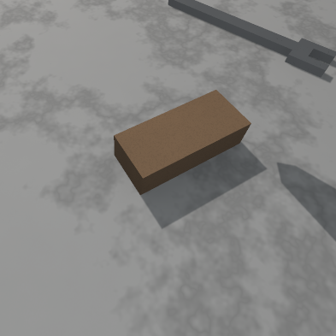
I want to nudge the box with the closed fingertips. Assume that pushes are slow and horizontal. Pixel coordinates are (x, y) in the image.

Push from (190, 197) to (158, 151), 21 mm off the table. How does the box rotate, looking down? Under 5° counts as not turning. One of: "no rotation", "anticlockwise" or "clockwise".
clockwise
